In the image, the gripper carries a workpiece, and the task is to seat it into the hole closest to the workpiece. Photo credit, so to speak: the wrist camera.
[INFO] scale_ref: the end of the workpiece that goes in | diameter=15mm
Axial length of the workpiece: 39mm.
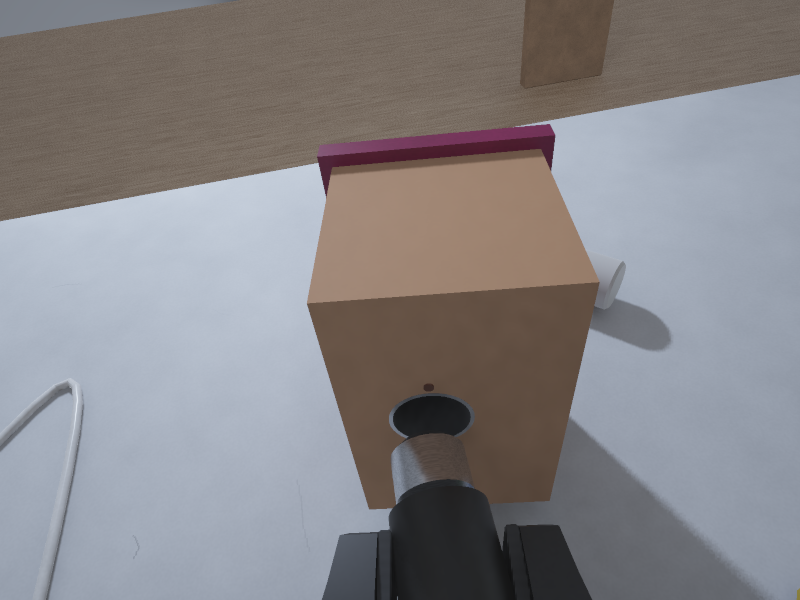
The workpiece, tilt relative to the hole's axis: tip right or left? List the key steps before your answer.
Tip at (425, 445)
20 mm back along its center line: (445, 545)
If it were straight, that would be at (430, 547)
The difference has a component of 15.0 px right
At about 5.75 px/mm, that's 15.0 / 5.75 = 2.6 mm
Its tail end leans asin(2.6 / 20) = 7° that way, so its tip points left
=> left
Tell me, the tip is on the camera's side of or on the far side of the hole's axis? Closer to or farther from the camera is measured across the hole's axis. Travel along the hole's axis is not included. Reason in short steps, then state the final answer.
Tip at (425, 445), hole at (431, 419)
Gap along the axis ≈ 3.3 mm
Pushed straight in, it lands at (425, 431)
Its miss has a component of 11.9 px away from the camera
Scale that way ≈ 2.75 px/mm
Offset = 11.9 / 2.75 = 4.3 mm
=> far side
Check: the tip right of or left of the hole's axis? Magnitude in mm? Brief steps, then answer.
Tip at (425, 445), hole at (431, 419)
Gap along the axis ≈ 3.3 mm
Pushed straight in, it lands at (425, 431)
Its miss has a component of 7.3 px left
Scale that way ≈ 4.89 px/mm
Offset = 7.3 / 4.89 = 1.5 mm
=> left, 1.5 mm
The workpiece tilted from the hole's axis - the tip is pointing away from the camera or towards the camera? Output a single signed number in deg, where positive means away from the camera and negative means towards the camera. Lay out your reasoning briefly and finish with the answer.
Tip at (425, 445)
20 mm back along its center line: (445, 545)
If it were straight, that would be at (430, 547)
The difference has a component of 0.6 px towards the camera
At about 2.3 px/mm, that's 0.6 / 2.3 = 0.3 mm
Its tail end leans asin(0.3 / 20) = 1° that way, so its tip points away from the camera
=> 1
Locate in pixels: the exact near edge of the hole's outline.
(430, 395)
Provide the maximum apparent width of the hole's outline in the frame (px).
78 px
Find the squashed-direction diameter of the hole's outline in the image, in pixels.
44 px
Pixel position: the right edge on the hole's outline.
(470, 417)
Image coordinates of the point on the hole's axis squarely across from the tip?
(432, 433)
